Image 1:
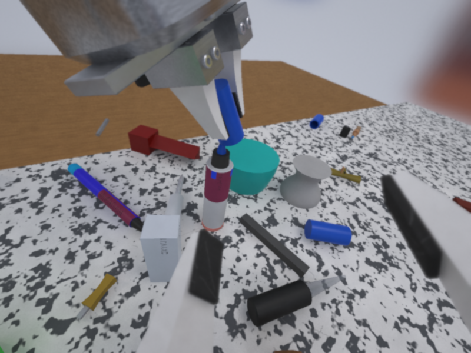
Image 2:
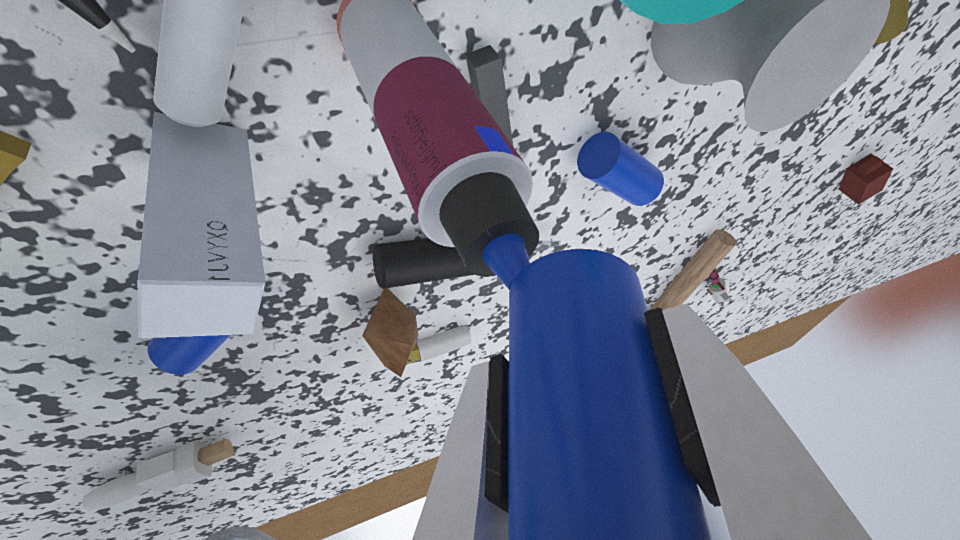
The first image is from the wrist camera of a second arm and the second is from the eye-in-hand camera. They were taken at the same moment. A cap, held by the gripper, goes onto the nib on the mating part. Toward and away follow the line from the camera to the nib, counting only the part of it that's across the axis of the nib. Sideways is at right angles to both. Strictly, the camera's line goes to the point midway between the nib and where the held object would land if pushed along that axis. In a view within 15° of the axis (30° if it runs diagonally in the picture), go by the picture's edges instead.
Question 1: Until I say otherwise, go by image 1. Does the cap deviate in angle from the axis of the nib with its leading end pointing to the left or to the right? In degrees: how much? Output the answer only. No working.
Right, 24°

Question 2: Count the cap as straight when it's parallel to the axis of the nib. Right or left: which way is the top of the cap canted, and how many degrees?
Left, 24 degrees

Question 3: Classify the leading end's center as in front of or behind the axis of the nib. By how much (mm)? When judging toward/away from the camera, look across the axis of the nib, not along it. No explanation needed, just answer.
Behind, 3 mm

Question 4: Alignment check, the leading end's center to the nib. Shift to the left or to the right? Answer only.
Left

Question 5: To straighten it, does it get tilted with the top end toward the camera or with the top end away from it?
Top away

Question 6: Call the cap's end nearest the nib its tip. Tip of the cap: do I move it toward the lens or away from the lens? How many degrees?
Toward the lens, 9°
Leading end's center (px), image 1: [231, 137]
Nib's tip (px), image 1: [222, 143]
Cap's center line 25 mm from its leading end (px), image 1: [220, 107]
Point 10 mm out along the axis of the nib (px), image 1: [223, 131]
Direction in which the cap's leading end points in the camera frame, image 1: [0.27, 0.65, 0.71]
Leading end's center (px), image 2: [573, 294]
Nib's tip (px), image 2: [521, 283]
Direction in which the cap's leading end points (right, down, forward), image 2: [0.05, -0.71, 0.71]
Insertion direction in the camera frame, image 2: [-0.37, -0.73, 0.57]
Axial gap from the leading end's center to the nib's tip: 4 mm
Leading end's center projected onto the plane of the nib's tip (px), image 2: [560, 274]
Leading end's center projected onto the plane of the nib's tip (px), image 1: [230, 142]
